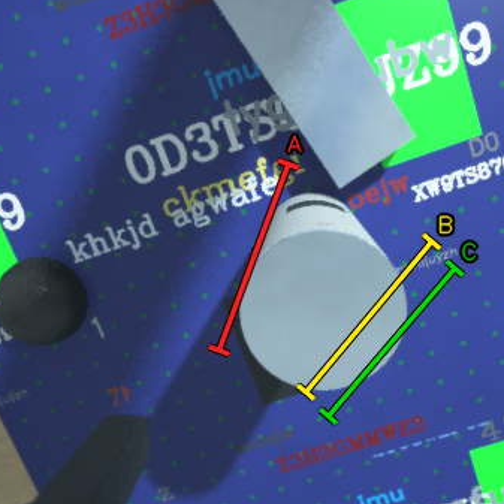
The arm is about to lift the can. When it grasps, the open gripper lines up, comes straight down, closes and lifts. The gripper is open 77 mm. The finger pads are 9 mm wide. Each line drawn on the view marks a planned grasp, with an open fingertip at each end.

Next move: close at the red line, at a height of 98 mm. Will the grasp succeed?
No.
